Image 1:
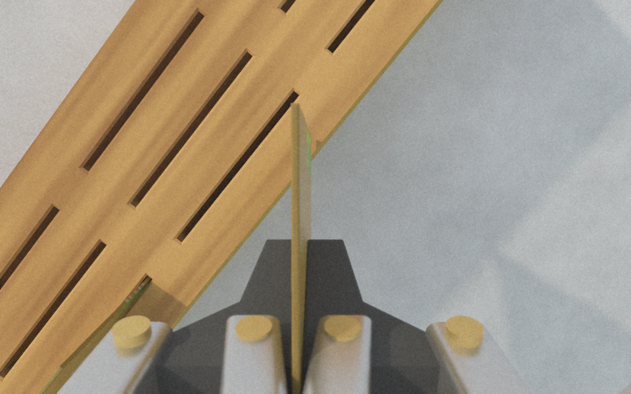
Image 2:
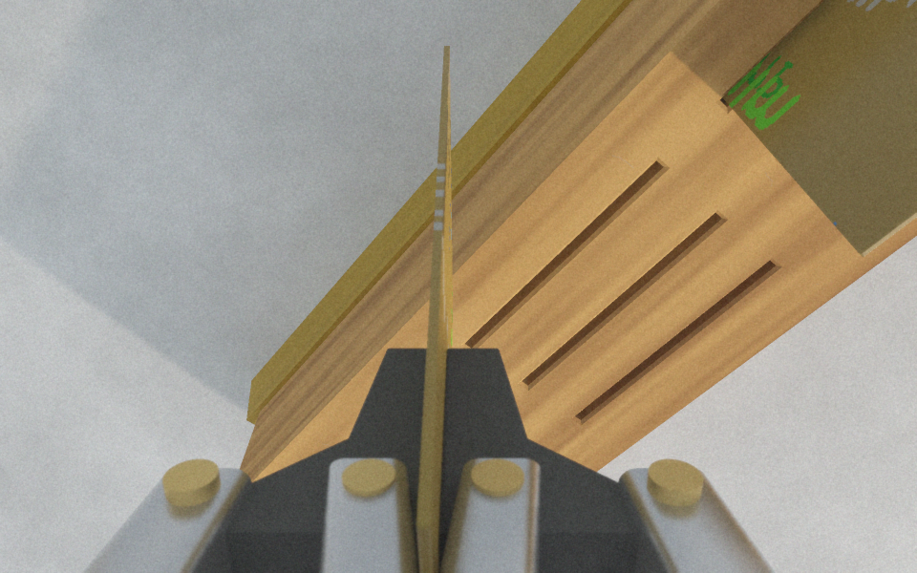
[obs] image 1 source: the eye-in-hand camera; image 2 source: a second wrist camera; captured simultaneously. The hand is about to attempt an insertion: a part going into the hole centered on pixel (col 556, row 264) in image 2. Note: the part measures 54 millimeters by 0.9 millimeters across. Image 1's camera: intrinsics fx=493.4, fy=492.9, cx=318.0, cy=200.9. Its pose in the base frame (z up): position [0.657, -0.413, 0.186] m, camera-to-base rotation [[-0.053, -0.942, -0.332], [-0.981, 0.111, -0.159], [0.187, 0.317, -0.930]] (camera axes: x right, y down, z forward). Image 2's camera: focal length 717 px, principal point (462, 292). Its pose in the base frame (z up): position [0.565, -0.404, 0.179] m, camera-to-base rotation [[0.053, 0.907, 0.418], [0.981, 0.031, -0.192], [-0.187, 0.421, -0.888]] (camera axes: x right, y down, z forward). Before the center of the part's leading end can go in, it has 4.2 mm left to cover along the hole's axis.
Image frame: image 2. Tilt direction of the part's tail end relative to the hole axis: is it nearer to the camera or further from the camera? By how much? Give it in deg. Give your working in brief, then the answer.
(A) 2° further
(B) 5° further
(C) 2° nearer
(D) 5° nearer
Tip at (449, 193)
50 mm back along its center line: (443, 399)
If it were straight, that would be at (437, 373)
The difference has a component of 27.0 px further from the camera
At about 6.12 px/mm, that's 27.0 / 6.12 = 4.4 mm
Its tail end leans asin(4.4 / 50) = 5° that way, so its tip points nearer to the camera
Answer: B
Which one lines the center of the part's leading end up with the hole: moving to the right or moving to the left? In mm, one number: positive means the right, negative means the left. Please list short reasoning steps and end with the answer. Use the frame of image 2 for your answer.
Tip at (449, 193), hole at (556, 264)
Gap along the axis ≈ 4.2 mm
Pushed straight in, it lands at (449, 184)
Its miss has a component of 100.0 px to the left
Scale that way ≈ 5.21 px/mm
Offset = 100.0 / 5.21 = 19.2 mm
Answer: 19.2
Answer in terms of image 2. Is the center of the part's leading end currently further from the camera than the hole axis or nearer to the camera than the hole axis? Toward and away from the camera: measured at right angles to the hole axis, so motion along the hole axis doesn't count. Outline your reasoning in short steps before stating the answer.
Tip at (449, 193), hole at (556, 264)
Gap along the axis ≈ 4.2 mm
Pushed straight in, it lands at (449, 184)
Its miss has a component of 88.7 px nearer to the camera
Scale that way ≈ 4.58 px/mm
Offset = 88.7 / 4.58 = 19.4 mm
Answer: Nearer
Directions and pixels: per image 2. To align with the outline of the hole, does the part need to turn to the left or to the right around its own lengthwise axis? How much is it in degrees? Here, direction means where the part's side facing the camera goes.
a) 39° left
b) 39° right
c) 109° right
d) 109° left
b
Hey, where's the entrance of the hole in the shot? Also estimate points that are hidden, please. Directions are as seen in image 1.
(236, 168)
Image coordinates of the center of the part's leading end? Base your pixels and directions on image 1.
(309, 230)
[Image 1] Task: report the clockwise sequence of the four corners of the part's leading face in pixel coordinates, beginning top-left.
(307, 140), (311, 140), (311, 318), (308, 318)
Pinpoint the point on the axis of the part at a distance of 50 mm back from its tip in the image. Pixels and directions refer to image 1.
(304, 272)
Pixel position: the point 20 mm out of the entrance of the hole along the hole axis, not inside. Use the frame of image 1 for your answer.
(223, 178)
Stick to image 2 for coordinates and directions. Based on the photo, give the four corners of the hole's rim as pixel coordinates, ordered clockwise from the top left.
(465, 344), (655, 163), (662, 170), (472, 349)
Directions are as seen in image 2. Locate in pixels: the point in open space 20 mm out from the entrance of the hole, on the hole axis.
(567, 323)
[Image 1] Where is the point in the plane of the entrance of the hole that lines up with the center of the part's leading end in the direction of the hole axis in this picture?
(309, 227)
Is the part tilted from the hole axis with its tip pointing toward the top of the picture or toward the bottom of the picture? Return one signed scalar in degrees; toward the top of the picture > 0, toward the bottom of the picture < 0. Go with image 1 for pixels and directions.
-5
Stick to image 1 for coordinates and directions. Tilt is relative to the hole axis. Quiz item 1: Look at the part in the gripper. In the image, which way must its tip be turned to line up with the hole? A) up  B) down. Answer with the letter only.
A
